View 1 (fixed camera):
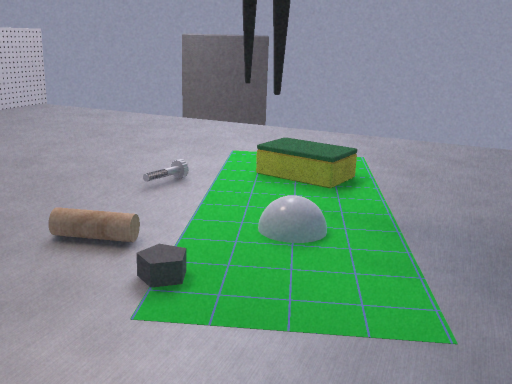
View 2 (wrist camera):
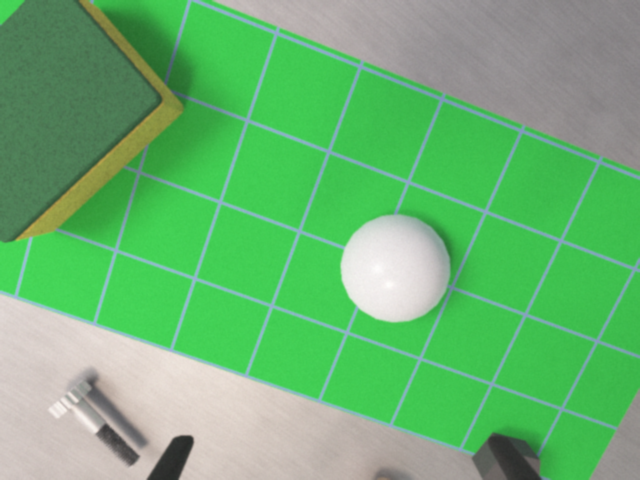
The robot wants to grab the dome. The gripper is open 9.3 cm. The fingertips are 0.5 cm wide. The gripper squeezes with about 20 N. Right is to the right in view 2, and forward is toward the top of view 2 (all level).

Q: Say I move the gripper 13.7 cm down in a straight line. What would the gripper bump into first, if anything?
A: The dome
